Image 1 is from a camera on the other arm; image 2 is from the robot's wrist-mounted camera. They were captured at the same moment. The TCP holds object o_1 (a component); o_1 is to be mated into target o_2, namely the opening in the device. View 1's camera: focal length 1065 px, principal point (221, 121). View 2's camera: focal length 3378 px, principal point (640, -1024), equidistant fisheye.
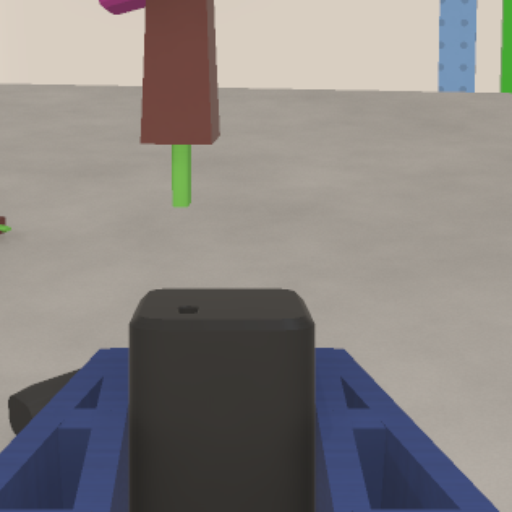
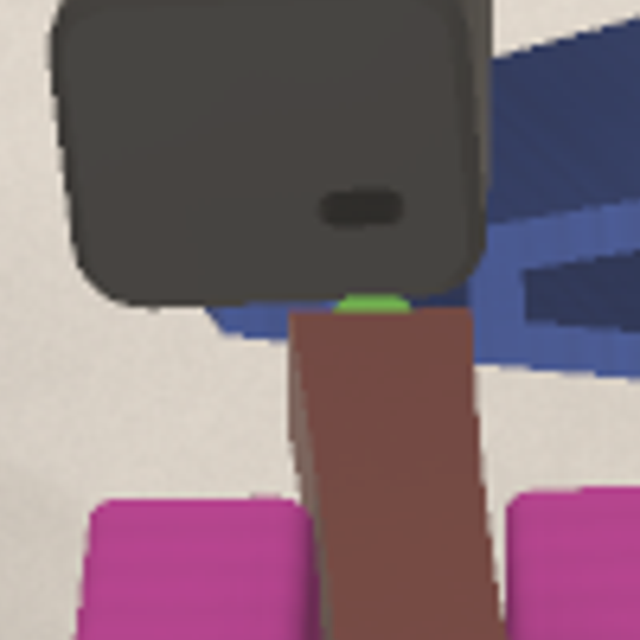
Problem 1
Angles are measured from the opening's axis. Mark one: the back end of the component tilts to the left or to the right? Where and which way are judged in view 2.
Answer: right
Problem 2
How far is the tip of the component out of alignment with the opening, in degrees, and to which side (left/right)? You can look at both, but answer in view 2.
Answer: 5.4 degrees, left
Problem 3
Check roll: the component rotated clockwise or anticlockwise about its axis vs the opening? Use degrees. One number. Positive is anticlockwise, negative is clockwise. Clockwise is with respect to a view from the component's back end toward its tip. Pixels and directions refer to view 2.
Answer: -5.3
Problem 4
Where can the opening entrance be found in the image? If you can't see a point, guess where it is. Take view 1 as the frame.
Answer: (187, 309)
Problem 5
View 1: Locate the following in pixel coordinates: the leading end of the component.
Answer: (181, 204)
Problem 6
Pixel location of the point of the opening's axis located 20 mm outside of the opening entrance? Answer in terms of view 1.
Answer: (188, 92)
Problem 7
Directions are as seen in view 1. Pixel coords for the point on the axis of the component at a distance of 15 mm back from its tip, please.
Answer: (181, 39)
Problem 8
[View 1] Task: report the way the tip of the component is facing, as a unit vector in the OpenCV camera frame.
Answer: [0.00, 1.00, 0.09]
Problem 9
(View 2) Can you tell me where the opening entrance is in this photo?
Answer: (361, 209)
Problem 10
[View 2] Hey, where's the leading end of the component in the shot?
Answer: (372, 312)
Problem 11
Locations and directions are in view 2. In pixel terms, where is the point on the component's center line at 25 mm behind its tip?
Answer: (409, 609)
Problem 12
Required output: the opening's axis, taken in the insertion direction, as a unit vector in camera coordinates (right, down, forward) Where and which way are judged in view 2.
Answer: [-0.03, -0.08, 1.00]
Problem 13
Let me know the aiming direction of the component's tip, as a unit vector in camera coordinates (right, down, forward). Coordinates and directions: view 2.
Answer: [-0.13, -0.07, 0.99]
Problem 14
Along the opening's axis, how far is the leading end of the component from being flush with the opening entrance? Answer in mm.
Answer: 10 mm
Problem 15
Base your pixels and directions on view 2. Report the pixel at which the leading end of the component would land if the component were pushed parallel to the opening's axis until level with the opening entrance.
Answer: (381, 218)
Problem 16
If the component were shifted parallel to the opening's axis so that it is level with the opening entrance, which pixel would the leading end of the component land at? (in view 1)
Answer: (181, 311)
